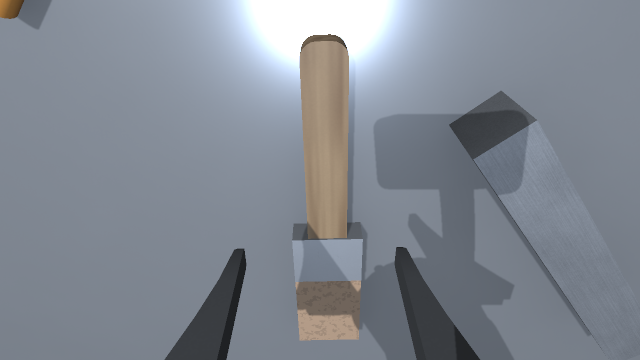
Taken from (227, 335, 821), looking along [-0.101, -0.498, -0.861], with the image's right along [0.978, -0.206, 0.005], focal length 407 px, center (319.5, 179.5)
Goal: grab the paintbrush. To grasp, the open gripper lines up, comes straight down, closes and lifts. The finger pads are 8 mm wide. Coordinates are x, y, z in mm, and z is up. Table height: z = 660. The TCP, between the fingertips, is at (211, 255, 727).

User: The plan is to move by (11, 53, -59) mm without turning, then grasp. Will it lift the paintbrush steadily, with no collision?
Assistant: No.
